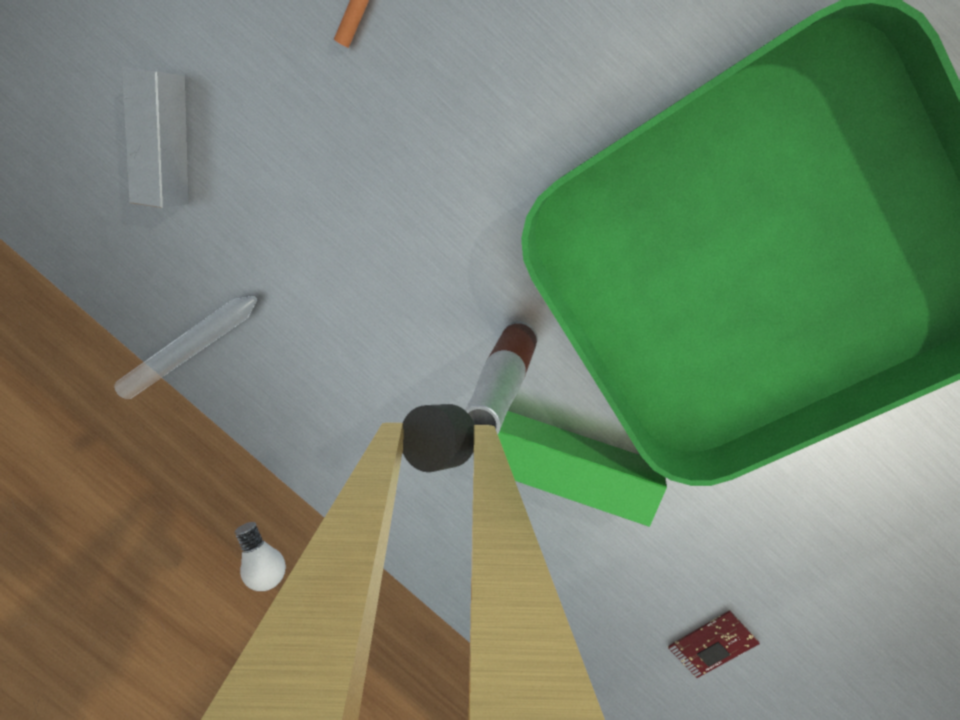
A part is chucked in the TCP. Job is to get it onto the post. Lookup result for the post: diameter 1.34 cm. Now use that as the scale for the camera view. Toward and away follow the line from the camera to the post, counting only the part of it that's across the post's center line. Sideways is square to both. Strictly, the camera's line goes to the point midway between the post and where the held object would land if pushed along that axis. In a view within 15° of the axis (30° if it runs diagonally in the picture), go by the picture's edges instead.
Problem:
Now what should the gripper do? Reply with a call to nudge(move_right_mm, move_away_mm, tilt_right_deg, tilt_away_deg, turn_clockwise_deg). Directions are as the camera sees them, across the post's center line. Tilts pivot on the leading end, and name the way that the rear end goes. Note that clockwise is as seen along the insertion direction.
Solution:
nudge(6.8, 4.7, 25, 9, 0)
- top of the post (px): (479, 424)
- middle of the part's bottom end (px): (449, 435)
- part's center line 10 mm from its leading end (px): (430, 438)
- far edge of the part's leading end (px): (434, 461)
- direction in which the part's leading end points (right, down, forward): [0.48, 0.03, 0.88]
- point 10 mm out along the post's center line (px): (474, 437)
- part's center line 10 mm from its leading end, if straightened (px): (441, 450)
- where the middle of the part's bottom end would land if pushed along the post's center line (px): (467, 403)
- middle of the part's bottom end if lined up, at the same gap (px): (463, 459)
